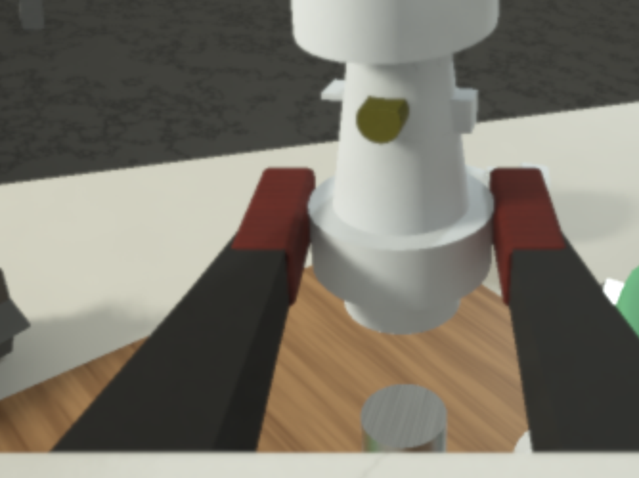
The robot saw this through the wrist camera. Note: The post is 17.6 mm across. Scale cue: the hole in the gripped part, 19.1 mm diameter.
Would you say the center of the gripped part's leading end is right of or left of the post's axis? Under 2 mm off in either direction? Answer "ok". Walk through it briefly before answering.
Leading end at (402, 298), post at (403, 414)
Gap along the axis ≈ 28.6 mm
Pushed straight on, it lands at (403, 414)
Its miss has a component of 0.0 px right
Scale that way ≈ 4.9 px/mm
Offset = 0.0 / 4.9 = 0.0 mm
Final answer: ok

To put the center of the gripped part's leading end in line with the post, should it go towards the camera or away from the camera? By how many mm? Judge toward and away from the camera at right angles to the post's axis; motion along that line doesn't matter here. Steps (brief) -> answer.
Leading end at (402, 298), post at (403, 414)
Gap along the axis ≈ 28.6 mm
Pushed straight on, it lands at (403, 414)
Its miss has a component of 0.0 px away from the camera
Scale that way ≈ 3.62 px/mm
Offset = 0.0 / 3.62 = 0.0 mm
Final answer: 0.0 mm

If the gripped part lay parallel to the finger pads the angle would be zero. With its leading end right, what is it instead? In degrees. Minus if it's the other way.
0

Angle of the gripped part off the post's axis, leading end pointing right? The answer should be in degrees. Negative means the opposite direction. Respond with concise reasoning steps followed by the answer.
Leading end at (402, 298)
50 mm back along its center line: (399, 41)
If it were straight, that would be at (399, 41)
The difference has a component of 0.0 px right
At about 6.23 px/mm, that's 0.0 / 6.23 = 0.0 mm
Its back end leans asin(0.0 / 50) = 0° that way
Final answer: 0

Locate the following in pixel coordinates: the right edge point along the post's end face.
(446, 413)

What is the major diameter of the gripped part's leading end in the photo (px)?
116 px

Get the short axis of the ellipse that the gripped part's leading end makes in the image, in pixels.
69 px

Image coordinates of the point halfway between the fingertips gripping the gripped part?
(402, 193)

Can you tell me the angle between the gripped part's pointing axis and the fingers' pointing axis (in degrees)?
90 degrees

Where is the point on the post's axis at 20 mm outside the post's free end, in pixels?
(402, 335)

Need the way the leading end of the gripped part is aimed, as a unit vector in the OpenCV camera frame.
[0.00, 0.91, 0.41]
